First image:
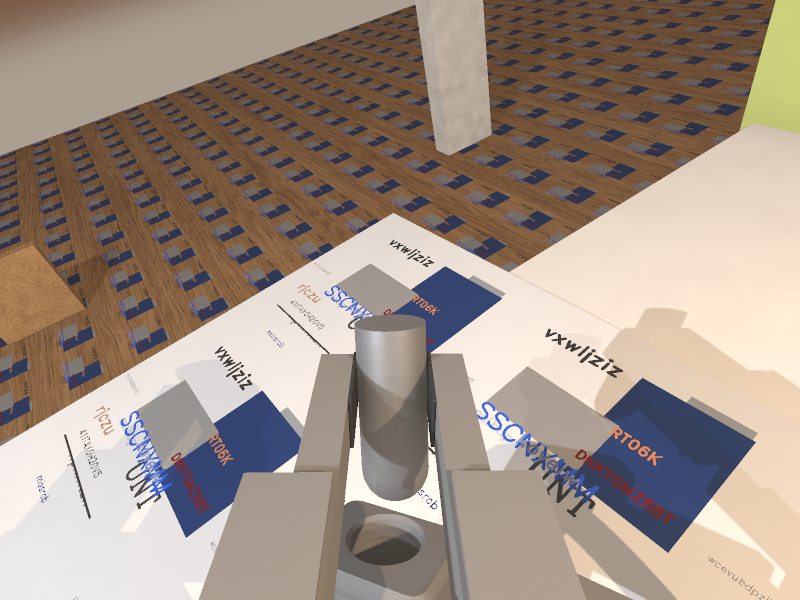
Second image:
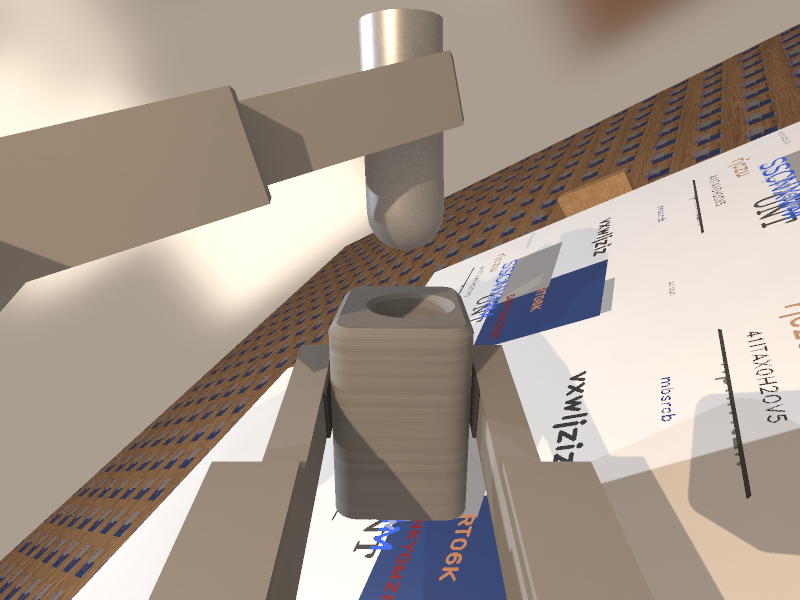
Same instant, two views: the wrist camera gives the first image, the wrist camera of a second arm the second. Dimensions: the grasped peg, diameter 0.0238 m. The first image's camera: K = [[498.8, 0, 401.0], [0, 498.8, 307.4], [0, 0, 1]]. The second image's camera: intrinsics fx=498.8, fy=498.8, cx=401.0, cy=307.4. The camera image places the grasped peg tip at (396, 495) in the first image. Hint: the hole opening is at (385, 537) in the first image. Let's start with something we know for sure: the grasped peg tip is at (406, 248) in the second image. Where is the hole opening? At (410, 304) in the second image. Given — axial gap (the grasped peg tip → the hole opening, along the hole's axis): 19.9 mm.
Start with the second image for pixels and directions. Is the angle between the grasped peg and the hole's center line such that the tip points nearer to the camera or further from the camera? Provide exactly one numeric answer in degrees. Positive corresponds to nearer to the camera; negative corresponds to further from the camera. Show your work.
If it were straight, the grasped peg would be seen about 80° from end-on
It's seen about 81° from end-on
Its back end leans 81 - 80 = 1° further from the camera, so its tip points nearer to the camera
=> 1

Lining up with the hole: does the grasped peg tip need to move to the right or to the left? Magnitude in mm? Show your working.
Tip at (406, 248), hole at (410, 304)
Gap along the axis ≈ 19.9 mm
Pushed straight in, it lands at (405, 309)
Its miss has a component of 4.5 px to the left
Scale that way ≈ 3.01 px/mm
Offset = 4.5 / 3.01 = 1.5 mm
=> 1.5 mm right

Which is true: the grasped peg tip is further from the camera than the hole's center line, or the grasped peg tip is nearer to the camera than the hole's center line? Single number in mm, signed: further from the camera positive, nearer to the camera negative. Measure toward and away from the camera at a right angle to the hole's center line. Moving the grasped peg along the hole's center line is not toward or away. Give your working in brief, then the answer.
The second image: tip at (406, 248), hole at (410, 304)
The first image: tip at (396, 495), hole at (385, 537)
Let g be the gap along the axis, d the offset away from the second image's camera, and s the offset to the right in the second image
s ≈ -1.5 mm
In the second image it looks 17.6 mm out along the axis: 0.96 g + 0.28 d = 17.6
In the first image it looks 4.0 mm across the axis (right is positive): -0.88 d + 0.48 s = 4.0
Solving: g = 19.9 mm, d = -5.4 mm
=> -5.4

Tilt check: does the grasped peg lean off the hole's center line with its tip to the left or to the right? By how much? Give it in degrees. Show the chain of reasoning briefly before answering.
Tip at (406, 248)
50 mm back along its center line: (401, 76)
If it were straight, that would be at (407, 75)
The difference has a component of 5.3 px to the left
At about 3.47 px/mm, that's 5.3 / 3.47 = 1.5 mm
Its back end leans asin(1.5 / 50) = 2° that way, so its tip points to the right
=> 2 degrees right
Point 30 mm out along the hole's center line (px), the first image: (385, 464)
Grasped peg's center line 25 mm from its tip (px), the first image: (394, 430)
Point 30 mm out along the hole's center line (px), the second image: (411, 214)
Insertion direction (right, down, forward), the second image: [0.00, 0.96, 0.29]
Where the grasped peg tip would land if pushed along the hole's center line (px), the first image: (396, 544)

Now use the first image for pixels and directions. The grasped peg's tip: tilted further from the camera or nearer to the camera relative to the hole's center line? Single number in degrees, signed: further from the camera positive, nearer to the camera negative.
1

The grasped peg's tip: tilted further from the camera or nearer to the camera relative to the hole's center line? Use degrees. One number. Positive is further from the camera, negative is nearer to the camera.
1

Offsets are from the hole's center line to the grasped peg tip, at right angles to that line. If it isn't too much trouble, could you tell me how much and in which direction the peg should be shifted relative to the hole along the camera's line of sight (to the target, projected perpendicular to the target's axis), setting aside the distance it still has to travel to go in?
3.9 mm away from the camera

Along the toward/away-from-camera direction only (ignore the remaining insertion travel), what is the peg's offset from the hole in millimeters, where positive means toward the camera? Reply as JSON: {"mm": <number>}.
{"mm": 3.9}
